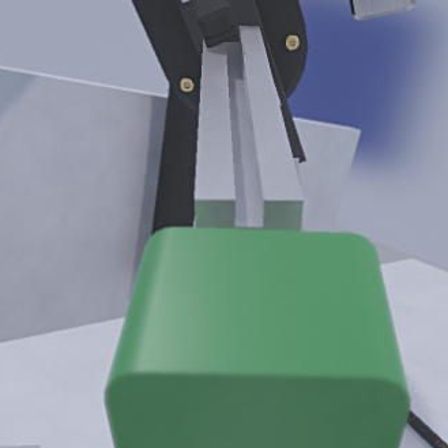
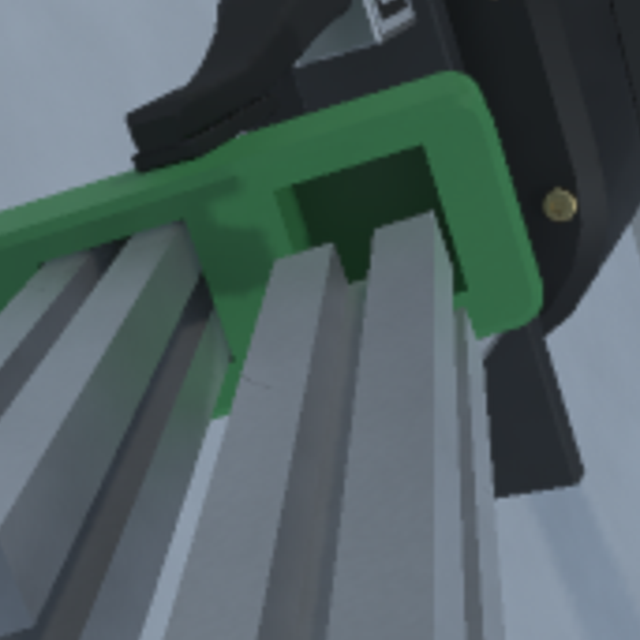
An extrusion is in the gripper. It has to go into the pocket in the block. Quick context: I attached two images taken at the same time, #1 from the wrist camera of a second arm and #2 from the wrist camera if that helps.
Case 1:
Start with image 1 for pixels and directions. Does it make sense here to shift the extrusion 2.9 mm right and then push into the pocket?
No. Tilt the extrusion's rear end 4° right and 3° to the near side, pivoting on its tip. Then make that move, and slide it straight in.
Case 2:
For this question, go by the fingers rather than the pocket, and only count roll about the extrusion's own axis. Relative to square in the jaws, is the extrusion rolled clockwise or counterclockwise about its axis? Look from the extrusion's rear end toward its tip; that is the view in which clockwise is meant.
counterclockwise
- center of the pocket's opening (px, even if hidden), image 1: (267, 331)
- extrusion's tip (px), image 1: (248, 247)
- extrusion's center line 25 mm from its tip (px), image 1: (242, 174)
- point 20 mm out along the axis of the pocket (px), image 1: (268, 241)
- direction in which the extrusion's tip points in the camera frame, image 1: [0.08, 0.62, -0.78]
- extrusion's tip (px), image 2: (380, 311)
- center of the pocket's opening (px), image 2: (371, 240)
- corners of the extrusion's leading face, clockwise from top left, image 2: (275, 260), (433, 211), (483, 360), (329, 406)
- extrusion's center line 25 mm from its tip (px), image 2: (370, 416)
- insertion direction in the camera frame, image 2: [-0.02, -0.25, 0.97]
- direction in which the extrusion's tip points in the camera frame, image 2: [0.01, -0.34, 0.94]
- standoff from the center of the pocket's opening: 18.4 mm
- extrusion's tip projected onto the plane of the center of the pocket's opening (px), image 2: (380, 267)
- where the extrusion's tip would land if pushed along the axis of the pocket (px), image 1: (243, 331)
